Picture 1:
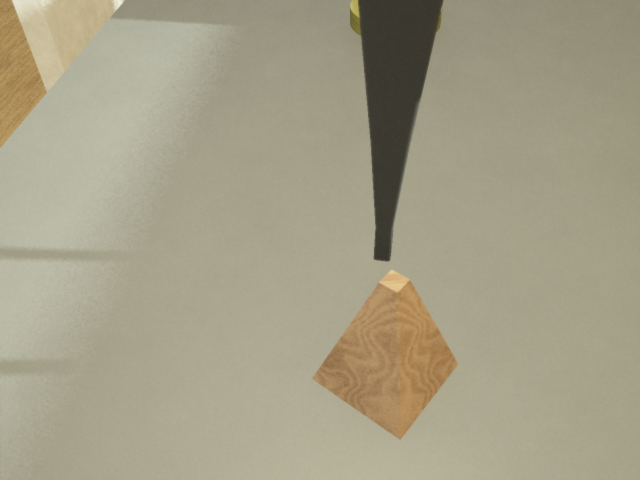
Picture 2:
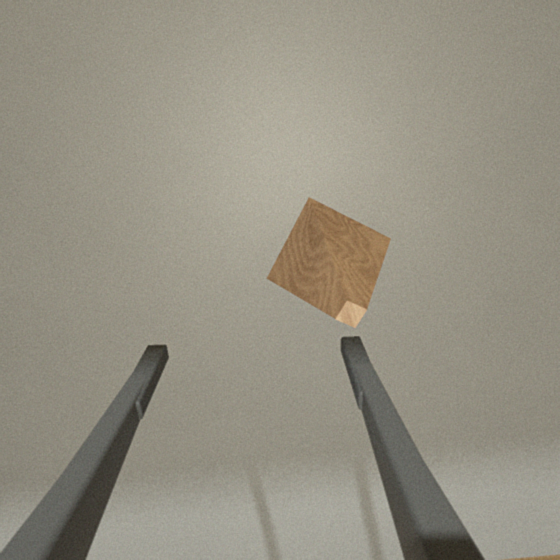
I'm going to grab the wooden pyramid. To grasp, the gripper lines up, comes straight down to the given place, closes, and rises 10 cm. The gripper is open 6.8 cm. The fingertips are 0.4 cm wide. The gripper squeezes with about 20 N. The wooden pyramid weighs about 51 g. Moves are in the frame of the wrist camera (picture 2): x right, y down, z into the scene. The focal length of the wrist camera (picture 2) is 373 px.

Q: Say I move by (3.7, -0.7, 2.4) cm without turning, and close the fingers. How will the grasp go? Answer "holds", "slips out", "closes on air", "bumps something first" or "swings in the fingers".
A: slips out
